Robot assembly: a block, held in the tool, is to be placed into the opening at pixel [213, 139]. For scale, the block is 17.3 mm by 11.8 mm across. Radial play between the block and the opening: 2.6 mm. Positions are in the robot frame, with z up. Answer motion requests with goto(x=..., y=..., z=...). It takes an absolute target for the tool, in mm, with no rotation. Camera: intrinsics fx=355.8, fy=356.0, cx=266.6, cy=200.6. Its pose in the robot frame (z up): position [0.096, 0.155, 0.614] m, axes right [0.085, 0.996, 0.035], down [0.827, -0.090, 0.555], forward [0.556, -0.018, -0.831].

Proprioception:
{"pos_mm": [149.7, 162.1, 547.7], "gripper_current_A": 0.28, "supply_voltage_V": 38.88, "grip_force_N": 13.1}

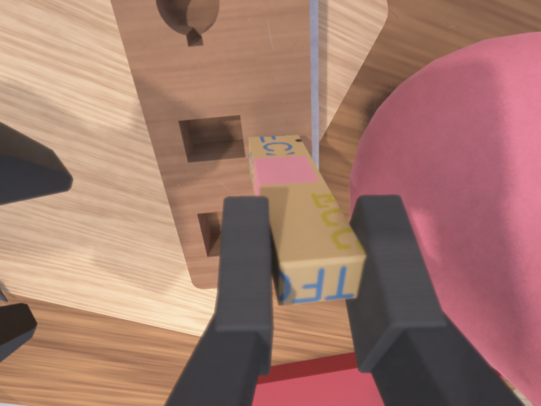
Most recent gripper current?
0.28 A
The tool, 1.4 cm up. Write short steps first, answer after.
Now at [149.7, 162.1, 547.7]
Move by [0.0, 0.0, 14.0]
x: 149.7 + 0.0 = 149.7
y: 162.1 + 0.0 = 162.1
z: 547.7 + 14.0 = 561.7
Final answer: goto(x=149.7, y=162.1, z=561.7)
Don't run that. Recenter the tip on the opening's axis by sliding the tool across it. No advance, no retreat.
goto(x=147.7, y=140.2, z=547.7)
